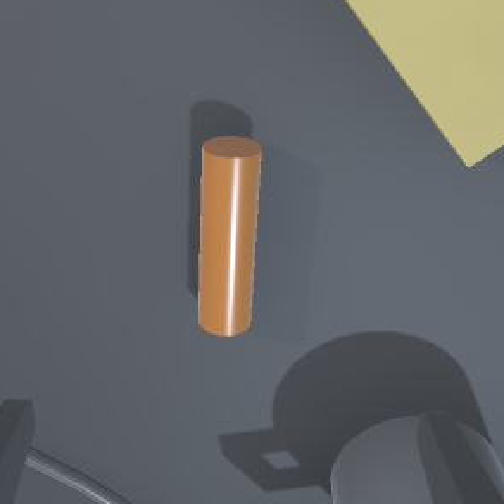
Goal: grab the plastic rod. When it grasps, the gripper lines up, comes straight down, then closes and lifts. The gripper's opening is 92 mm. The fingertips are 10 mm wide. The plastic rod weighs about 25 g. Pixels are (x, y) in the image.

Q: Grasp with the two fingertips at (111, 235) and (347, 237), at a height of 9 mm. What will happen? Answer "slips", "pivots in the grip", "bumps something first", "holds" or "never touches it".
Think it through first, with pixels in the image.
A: Way in: clear.
The fingers overlap it by 12 mm from their tips.
Width at the pads: 21 mm
Once gripped, the pads press on it head-on.
Weight: about 25 g
Center of mass: (227, 239), 0 mm horizontally from the middle of where it's gripped
The pads can hold that.
Answer: holds
